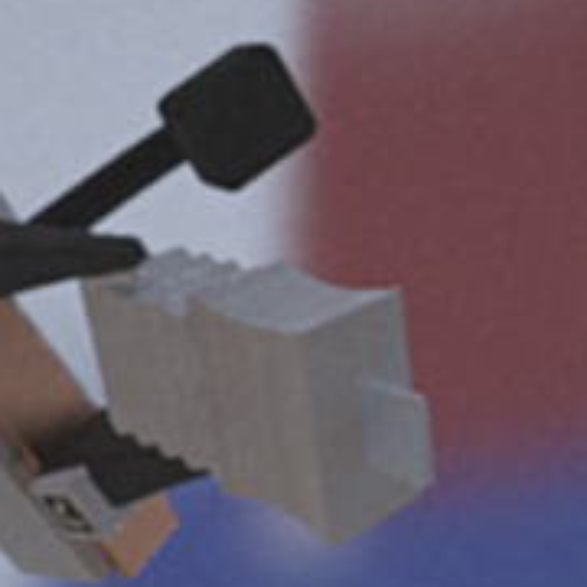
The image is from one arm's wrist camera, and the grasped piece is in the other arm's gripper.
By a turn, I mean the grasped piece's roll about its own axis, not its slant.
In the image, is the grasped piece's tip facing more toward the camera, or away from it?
Toward
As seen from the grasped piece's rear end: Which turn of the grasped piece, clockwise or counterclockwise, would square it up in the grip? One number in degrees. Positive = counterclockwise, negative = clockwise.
-20
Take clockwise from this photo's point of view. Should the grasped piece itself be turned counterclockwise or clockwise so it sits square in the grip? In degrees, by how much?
Counterclockwise, 20°
